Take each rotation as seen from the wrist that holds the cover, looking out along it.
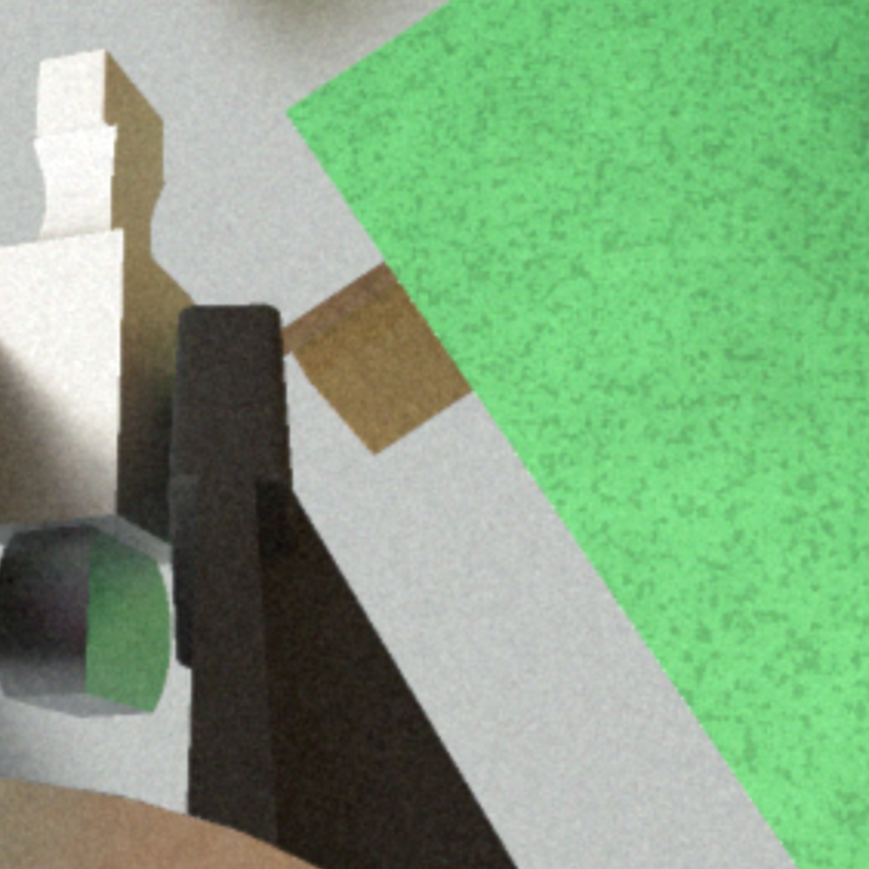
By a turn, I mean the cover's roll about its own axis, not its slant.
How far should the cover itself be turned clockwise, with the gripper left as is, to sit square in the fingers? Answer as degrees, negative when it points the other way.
18
